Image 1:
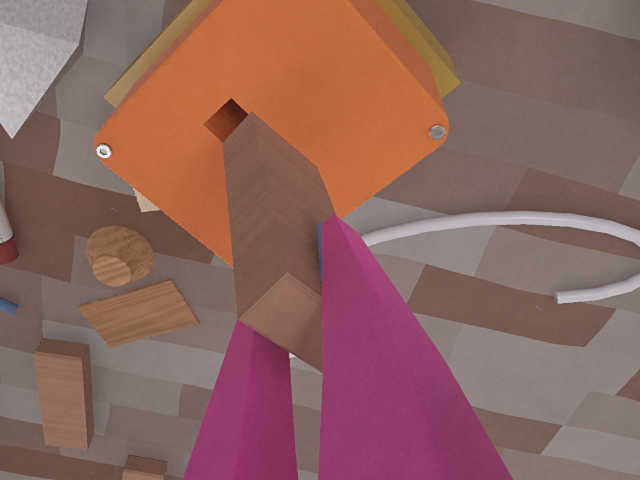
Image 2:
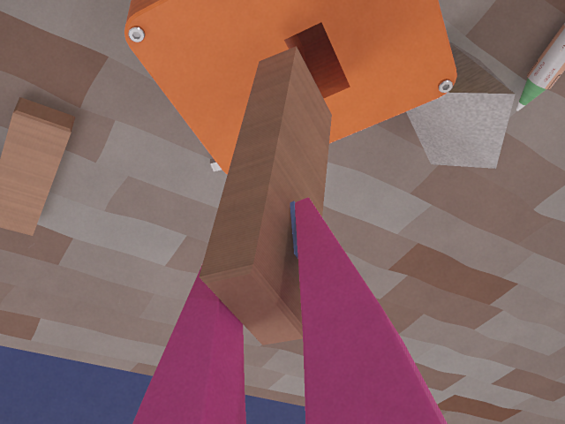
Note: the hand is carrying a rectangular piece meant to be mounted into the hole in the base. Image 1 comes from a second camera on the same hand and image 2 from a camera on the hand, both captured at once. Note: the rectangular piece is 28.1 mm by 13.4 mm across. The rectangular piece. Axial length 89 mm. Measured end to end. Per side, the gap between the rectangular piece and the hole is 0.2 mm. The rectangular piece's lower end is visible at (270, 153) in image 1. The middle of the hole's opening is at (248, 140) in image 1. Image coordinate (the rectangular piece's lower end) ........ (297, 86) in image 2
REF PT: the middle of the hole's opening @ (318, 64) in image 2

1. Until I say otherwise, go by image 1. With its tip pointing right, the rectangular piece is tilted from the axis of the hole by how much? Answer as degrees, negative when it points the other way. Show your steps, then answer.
Tip at (270, 153)
50 mm back along its center line: (290, 233)
If it were straight, that would be at (251, 247)
The difference has a component of 34.7 px right
At about 4.06 px/mm, that's 34.7 / 4.06 = 8.5 mm
Its rear end leans asin(8.5 / 50) = 10° that way, so its tip points left
=> -10

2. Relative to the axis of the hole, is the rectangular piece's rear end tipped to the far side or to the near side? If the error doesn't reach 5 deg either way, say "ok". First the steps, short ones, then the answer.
Tip at (270, 153)
50 mm back along its center line: (290, 233)
If it were straight, that would be at (251, 247)
The difference has a component of 20.1 px to the near side
At about 3.3 px/mm, that's 20.1 / 3.3 = 6.1 mm
Its rear end leans asin(6.1 / 50) = 7° that way, so its tip points to the far side
=> Near side

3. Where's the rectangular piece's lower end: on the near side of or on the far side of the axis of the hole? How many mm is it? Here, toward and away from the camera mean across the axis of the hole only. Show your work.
Image 1: tip at (270, 153), hole at (248, 140)
Image 2: tip at (297, 86), hole at (318, 64)
Let g be the gap along the axis, d the offset away from image 1's camera, and s the offset to the right in image 1
s ≈ 7.9 mm
In image 1 it looks 1.9 mm out along the axis: 0.46 g + 0.89 d - 0.04 s = 1.9
In image 2 it looks 5.0 mm out along the axis: 0.53 g - 0.56 d - 0.64 s = 5.0
Solving: g = 14.0 mm, d = -4.7 mm
=> 4.7 mm to the near side

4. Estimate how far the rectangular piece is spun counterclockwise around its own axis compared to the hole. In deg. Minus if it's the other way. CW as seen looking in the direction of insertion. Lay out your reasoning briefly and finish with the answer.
Across its tip, its midline runs from (258, 166) to (282, 141)
Matched to the hole, that would run from (258, 165) to (283, 141)
So it's rolled about 2° counterclockwise
=> +2

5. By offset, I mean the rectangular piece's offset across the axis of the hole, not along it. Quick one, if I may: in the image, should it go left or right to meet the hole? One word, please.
left

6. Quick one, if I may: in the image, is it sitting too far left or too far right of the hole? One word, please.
right
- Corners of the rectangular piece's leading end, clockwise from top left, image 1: (251, 115), (311, 166), (288, 189), (227, 141)
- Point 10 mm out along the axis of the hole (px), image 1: (244, 154)
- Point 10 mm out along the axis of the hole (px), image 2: (322, 79)
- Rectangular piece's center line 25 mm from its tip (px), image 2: (288, 133)
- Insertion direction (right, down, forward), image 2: [-0.09, -0.71, 0.69]
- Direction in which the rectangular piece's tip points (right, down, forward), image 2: [0.12, -0.72, 0.69]
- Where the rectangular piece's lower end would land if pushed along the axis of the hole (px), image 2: (292, 64)
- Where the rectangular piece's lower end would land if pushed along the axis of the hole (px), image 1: (274, 134)

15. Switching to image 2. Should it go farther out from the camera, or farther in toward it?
Farther out from the camera, 2.5 mm.

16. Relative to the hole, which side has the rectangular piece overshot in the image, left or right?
Left

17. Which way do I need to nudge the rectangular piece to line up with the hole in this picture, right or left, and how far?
Right, 8.9 mm
